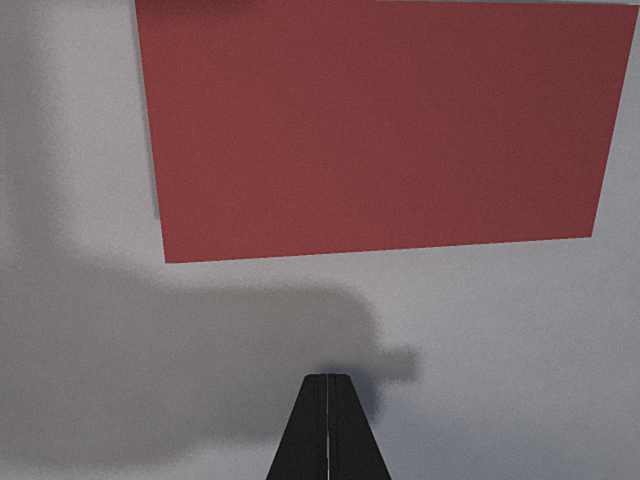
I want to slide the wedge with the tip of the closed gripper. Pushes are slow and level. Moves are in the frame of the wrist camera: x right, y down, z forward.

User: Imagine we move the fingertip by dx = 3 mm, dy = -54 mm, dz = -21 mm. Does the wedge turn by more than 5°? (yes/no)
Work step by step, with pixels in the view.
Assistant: The push goes from [327, 380] to [340, 170].
In the view, it goes mostly up.
The center of mass is at [340, 132].
The push's line passes through the center of mass.
Pushing up, through the center of mass, slides it with almost no turn.
Answer: no

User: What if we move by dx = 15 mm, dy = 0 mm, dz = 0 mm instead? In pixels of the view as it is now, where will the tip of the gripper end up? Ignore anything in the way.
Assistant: [383, 380]
